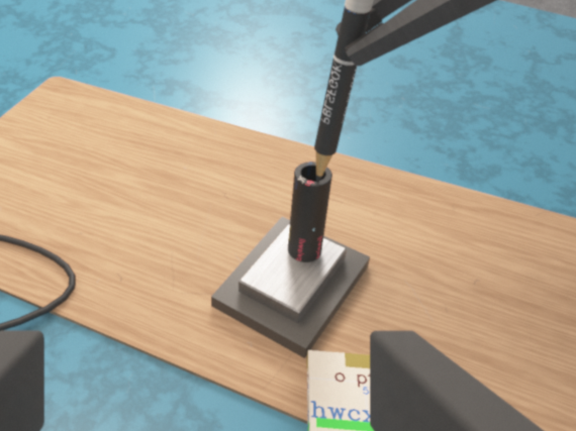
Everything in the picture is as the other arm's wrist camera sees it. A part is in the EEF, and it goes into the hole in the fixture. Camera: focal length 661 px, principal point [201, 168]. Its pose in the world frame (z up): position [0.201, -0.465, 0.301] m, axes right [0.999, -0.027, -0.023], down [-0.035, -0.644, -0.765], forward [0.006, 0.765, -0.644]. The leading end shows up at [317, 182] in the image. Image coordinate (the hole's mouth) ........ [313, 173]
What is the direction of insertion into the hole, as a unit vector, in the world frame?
[0.00, 0.00, -1.00]
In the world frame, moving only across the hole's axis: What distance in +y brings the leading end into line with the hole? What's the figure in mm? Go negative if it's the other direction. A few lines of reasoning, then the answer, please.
Move right ≈ -2.7 mm, along [0.97, -0.23, 0.00]
Move away from the camera ≈ 6.8 mm, along [0.23, 0.97, 0.00]
y: -2.7 × -0.23 + 6.8 × 0.97 = 7.2 mm
Final answer: 7.2
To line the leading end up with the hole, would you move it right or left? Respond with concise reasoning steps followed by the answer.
Leading end at [317, 182], hole at [313, 173]
Gap along the axis ≈ 0.2 mm
Pushed straight in, it lands at [317, 182]
Its miss has a component of 5.4 px right
Scale that way ≈ 1.97 px/mm
Offset = 5.4 / 1.97 = 2.7 mm
Final answer: left
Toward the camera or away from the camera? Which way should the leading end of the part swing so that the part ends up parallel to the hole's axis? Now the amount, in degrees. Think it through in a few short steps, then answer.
If it were straight, the part would be seen about 49° from end-on
It's seen about 51° from end-on
Its rear end leans 51 - 49 = 2° away from the camera, so its leading end points toward the camera
Final answer: away, 2°
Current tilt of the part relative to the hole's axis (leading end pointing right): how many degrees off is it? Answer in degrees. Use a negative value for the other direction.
-5
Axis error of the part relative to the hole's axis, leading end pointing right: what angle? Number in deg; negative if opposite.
-5
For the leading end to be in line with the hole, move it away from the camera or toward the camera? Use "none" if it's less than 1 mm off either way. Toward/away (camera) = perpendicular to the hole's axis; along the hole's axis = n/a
away
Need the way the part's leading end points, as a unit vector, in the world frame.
[-0.08, -0.01, -1.00]
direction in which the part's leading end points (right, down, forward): [-0.06, 0.77, 0.64]
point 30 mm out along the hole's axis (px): [318, 126]
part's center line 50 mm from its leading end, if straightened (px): [327, 100]
